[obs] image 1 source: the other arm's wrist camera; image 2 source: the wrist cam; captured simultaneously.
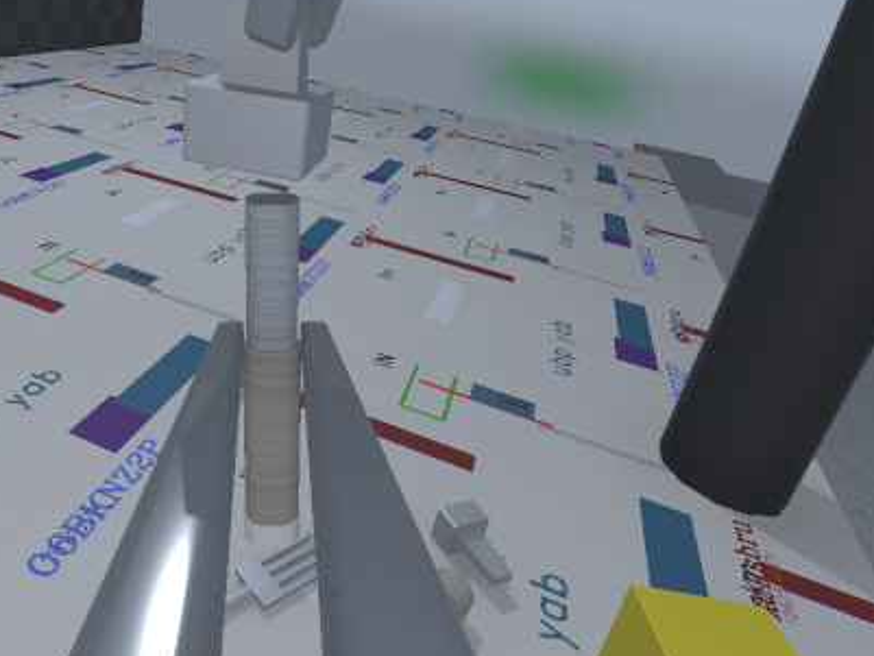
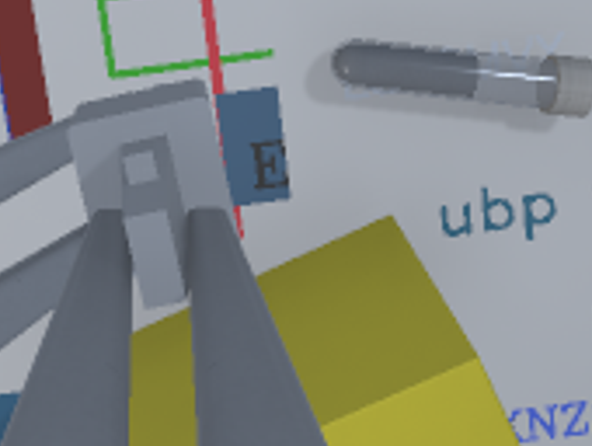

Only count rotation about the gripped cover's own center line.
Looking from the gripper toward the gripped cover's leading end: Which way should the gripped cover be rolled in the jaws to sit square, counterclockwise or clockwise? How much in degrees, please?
clockwise, 12°

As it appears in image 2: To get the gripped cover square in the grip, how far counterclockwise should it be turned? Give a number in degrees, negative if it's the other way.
-12

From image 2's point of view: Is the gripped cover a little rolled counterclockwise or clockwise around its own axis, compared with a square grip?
counterclockwise

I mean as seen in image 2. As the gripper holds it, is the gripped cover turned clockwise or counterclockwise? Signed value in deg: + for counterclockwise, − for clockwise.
+12
